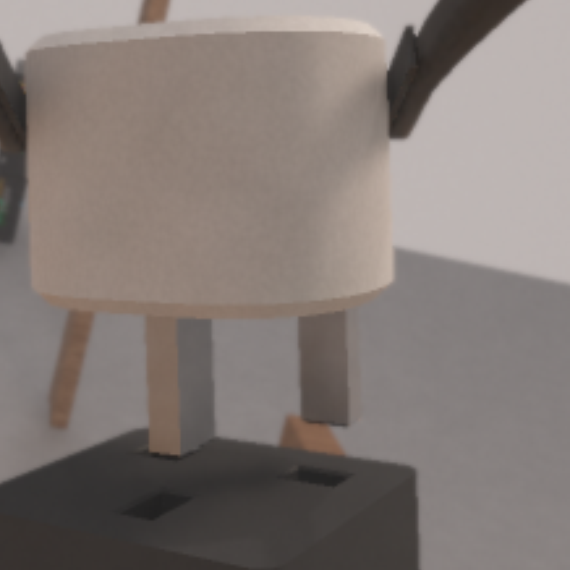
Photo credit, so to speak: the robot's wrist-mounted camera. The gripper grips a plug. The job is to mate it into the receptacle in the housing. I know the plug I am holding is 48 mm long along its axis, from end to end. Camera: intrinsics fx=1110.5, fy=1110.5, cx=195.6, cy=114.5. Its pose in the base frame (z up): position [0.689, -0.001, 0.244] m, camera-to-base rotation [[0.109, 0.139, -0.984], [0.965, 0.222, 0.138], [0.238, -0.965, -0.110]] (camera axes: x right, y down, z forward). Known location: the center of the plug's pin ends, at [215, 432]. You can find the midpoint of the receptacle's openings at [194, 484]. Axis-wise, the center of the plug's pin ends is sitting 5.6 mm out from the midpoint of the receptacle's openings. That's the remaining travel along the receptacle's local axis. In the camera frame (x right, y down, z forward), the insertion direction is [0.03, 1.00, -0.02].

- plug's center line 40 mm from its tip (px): [204, 96]
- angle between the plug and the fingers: 71.9 degrees
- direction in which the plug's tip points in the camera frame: [0.03, 1.00, -0.02]
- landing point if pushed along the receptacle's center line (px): [216, 479]
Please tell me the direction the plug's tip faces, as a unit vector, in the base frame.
[0.16, 0.25, -0.95]
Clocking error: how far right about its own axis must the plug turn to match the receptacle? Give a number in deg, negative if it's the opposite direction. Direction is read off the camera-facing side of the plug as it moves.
-4.1
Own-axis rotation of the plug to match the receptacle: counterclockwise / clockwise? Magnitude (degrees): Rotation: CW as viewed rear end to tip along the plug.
clockwise, 4.1 degrees
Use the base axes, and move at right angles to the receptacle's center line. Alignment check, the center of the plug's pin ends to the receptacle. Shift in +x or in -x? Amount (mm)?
+x, 1 mm
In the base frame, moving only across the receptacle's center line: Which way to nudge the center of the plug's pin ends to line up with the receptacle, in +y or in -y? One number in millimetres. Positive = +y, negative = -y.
-3
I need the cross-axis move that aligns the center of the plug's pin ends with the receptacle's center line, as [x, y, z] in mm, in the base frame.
[1.1, -2.8, -0.5]
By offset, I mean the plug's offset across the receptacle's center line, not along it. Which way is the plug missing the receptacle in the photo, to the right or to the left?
It's missing it to the right.
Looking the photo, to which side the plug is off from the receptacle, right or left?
Right
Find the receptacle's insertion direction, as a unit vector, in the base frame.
[0.16, 0.25, -0.95]
